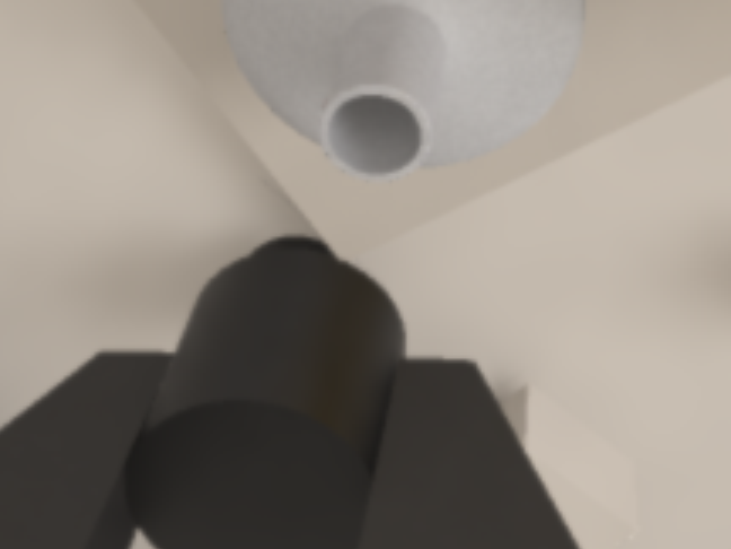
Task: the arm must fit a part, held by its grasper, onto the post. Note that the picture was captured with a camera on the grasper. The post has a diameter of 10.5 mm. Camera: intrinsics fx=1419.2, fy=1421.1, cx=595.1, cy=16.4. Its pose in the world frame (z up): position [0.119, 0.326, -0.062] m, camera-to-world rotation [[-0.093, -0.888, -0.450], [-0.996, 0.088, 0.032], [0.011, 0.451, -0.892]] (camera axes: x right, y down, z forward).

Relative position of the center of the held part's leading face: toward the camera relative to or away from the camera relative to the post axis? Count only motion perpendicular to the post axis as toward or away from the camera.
Toward
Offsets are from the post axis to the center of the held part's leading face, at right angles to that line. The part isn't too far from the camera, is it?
No, it isn't.
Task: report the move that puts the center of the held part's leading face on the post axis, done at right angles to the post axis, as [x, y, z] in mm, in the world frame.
[-1.7, -1.3, 0.0]
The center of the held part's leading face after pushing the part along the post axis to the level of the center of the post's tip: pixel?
[357, 120]
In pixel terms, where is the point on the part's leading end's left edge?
[193, 311]
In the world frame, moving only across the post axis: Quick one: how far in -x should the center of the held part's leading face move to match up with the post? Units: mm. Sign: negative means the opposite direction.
1.7
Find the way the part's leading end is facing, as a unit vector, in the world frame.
[-0.03, -0.01, -1.00]
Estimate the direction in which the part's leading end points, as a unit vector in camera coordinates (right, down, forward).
[0.00, -0.43, 0.90]
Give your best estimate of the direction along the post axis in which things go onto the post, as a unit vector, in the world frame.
[0.00, 0.00, -1.00]
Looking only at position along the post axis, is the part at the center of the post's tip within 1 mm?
No
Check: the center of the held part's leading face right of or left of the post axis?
Left
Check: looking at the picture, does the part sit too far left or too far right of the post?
Too far left
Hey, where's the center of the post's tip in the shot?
[374, 135]
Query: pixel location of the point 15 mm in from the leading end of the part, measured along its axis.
[254, 487]
